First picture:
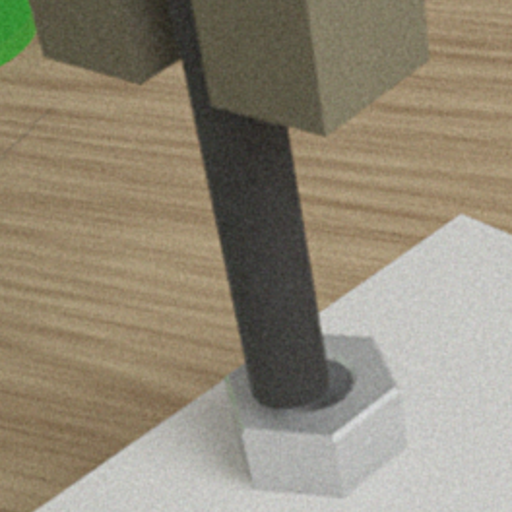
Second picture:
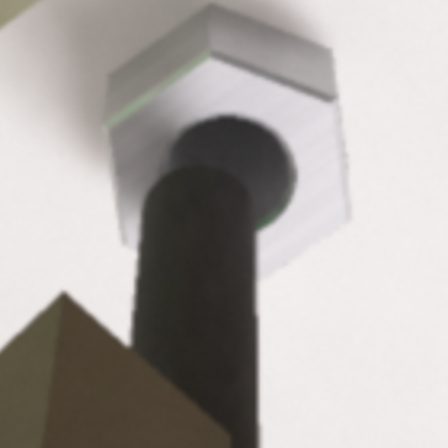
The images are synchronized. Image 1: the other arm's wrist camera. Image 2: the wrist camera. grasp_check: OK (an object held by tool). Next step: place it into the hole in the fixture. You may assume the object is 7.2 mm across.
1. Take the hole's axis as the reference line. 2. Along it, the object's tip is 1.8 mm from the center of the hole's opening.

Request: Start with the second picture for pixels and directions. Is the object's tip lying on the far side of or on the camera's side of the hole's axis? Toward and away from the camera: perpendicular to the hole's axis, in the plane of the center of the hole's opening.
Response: far side
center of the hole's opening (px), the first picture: (310, 381)
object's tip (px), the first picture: (290, 382)
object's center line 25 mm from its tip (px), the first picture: (245, 143)
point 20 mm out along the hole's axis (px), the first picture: (277, 198)
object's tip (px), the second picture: (198, 217)
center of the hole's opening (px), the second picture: (227, 175)
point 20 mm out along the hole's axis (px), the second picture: (225, 359)
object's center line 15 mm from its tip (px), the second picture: (193, 356)
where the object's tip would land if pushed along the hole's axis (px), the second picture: (199, 203)
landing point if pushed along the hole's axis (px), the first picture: (293, 397)
